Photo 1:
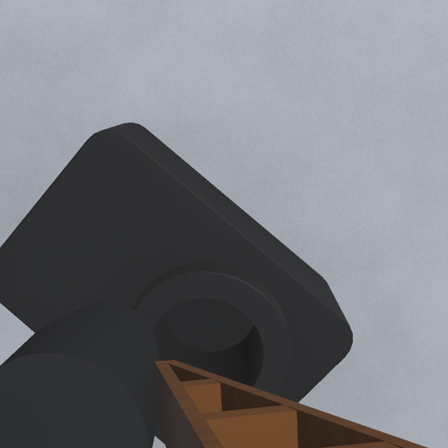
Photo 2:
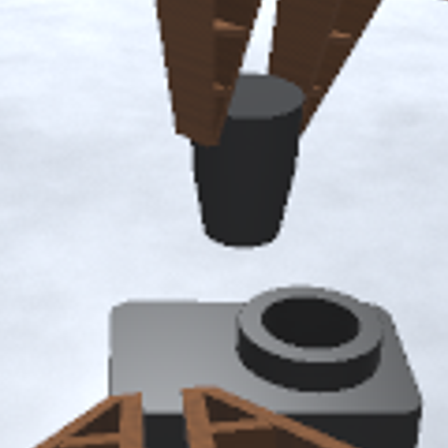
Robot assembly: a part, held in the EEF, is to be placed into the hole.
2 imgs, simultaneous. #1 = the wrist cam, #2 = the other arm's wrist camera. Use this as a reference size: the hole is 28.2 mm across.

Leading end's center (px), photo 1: (108, 350)
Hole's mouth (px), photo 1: (205, 353)
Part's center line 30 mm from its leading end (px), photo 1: (71, 415)
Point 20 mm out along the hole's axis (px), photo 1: (202, 384)
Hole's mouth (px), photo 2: (310, 322)
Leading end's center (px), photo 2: (241, 228)
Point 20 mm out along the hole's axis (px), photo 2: (316, 260)
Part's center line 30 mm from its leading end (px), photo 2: (245, 127)
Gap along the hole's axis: 31 mm
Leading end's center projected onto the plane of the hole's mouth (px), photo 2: (235, 328)
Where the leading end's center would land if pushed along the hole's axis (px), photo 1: (128, 306)

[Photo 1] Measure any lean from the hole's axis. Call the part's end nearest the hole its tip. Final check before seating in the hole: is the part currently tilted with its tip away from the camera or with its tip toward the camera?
It is tilted with its tip 2° toward the camera.

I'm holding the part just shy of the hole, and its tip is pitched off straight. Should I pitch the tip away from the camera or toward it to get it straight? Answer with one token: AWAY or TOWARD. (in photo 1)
AWAY

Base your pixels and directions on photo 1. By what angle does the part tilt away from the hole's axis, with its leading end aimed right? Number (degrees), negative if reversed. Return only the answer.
2

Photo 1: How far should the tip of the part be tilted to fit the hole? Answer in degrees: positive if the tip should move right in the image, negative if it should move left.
-2°

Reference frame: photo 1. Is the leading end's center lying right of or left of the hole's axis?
Left

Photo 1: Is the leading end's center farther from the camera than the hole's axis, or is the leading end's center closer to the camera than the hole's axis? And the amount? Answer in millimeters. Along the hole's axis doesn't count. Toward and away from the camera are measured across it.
Closer, 6 mm

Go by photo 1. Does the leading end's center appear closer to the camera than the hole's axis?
Yes

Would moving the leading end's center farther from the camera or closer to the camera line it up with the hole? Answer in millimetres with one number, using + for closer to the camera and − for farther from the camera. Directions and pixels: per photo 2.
-7

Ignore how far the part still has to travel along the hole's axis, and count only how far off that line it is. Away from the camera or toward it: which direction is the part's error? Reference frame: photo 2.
Toward the camera.
